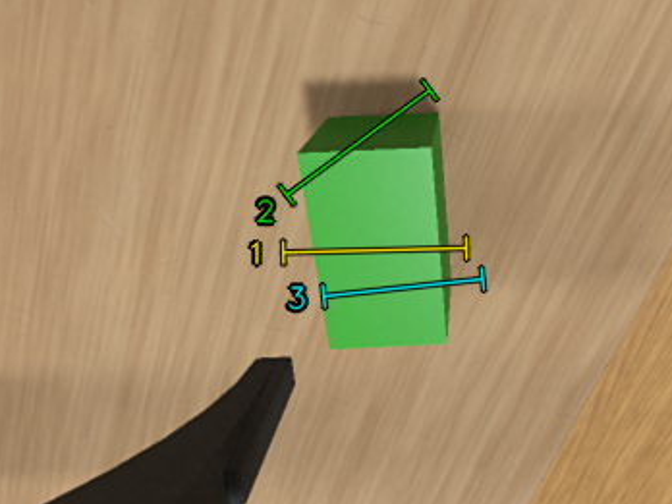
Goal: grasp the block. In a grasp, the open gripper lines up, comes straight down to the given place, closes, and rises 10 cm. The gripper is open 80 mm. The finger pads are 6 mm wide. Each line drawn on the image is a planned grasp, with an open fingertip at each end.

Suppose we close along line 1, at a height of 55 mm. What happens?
It's held firmly, and lifts cleanly.
